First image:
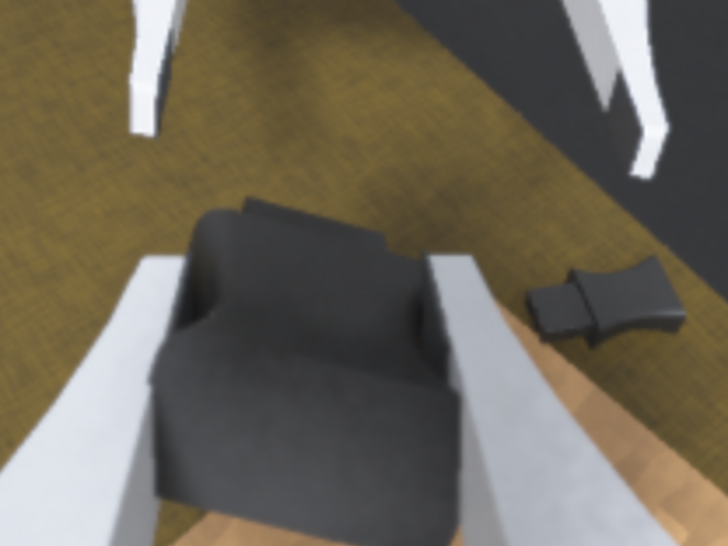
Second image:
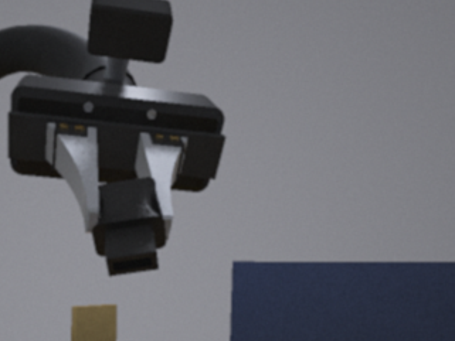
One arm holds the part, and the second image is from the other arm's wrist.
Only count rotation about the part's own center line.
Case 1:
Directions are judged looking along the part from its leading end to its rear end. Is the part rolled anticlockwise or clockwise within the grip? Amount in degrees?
anticlockwise, 16°
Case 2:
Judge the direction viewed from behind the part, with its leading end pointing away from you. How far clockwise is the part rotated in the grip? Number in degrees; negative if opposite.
16
